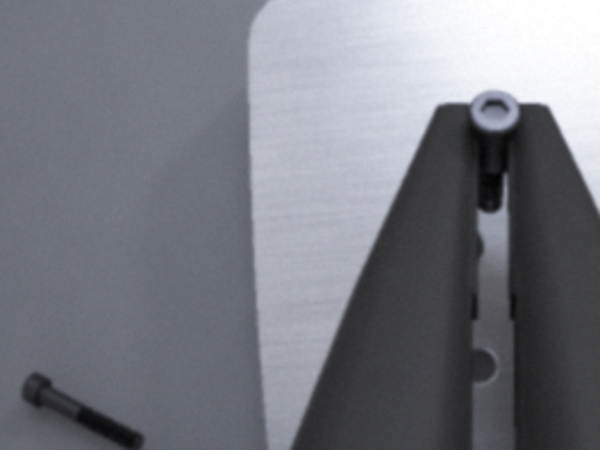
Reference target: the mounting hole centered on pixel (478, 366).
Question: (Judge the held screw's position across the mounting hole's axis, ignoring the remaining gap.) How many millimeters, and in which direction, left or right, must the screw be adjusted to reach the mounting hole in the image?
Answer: 2 mm, left
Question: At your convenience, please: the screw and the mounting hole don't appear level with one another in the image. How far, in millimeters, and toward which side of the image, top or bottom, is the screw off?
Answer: Toward the top, 23 mm
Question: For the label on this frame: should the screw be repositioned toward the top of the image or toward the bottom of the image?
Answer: Bottom
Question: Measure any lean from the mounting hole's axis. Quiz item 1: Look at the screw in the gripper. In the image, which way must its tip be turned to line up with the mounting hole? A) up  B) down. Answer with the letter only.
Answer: A
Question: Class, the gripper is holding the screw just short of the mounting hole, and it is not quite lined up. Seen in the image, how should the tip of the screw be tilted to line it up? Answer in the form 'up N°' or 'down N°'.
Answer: up 15°
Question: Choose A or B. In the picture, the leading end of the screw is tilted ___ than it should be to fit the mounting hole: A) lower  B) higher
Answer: A
